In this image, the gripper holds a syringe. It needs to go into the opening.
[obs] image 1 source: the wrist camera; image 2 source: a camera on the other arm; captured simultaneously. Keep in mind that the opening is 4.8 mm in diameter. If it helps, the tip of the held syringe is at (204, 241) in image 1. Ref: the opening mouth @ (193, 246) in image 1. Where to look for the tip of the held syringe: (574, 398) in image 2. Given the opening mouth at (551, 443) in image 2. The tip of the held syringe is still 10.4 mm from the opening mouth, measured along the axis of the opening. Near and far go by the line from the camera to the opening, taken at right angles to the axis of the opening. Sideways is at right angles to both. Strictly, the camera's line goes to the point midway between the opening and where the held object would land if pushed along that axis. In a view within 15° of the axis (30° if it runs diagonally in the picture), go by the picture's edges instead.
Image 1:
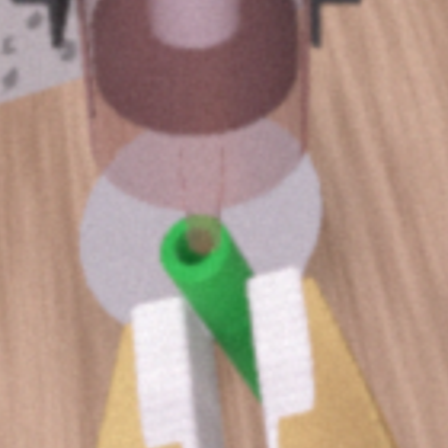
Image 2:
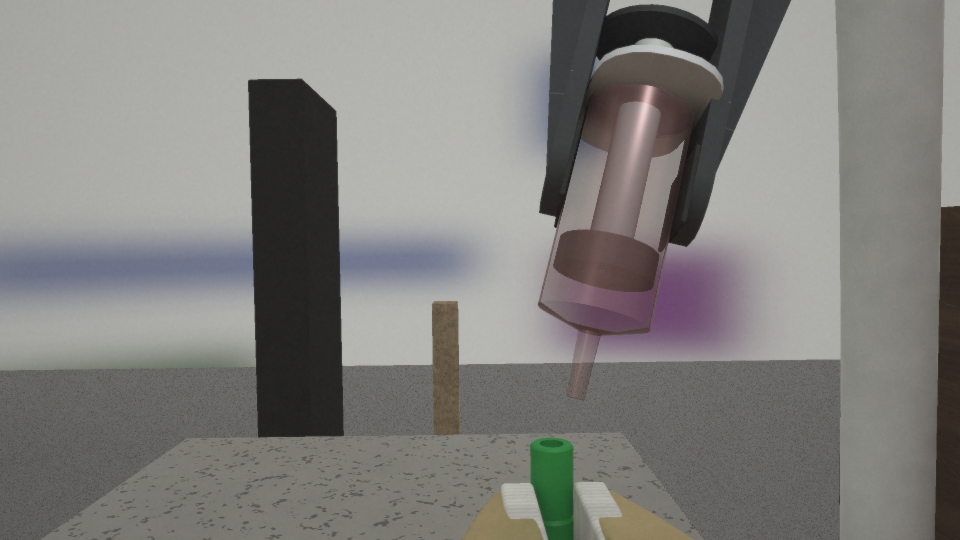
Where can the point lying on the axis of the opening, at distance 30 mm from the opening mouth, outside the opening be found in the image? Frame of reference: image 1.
(107, 115)

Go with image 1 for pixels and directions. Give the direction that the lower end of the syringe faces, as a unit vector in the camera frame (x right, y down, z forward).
[0.00, 0.83, 0.56]

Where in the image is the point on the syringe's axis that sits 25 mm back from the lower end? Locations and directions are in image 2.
(602, 273)

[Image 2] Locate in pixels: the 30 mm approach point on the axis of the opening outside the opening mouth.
(550, 293)

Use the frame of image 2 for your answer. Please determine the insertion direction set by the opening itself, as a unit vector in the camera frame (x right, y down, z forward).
[0.01, 1.00, 0.04]

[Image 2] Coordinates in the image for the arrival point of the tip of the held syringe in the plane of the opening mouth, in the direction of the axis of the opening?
(575, 452)

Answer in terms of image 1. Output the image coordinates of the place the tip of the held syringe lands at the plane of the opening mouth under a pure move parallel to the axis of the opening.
(231, 282)

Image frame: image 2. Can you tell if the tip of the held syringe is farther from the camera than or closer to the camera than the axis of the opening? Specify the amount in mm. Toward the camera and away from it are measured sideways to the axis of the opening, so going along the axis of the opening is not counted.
4.9 mm closer

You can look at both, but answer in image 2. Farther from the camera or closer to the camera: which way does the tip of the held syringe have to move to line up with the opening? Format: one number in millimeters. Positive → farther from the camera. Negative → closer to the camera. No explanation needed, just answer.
4.9

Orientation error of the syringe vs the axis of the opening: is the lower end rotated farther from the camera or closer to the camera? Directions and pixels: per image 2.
Closer

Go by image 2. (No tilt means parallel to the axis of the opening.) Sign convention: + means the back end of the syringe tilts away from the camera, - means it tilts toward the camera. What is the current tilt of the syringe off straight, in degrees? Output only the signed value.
+17

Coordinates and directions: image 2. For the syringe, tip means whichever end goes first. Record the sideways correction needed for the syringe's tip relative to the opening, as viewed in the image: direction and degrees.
Right, 13°

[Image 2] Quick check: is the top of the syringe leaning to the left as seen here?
No.

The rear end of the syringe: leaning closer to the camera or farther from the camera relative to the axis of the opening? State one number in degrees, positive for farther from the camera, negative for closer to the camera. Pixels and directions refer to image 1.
8
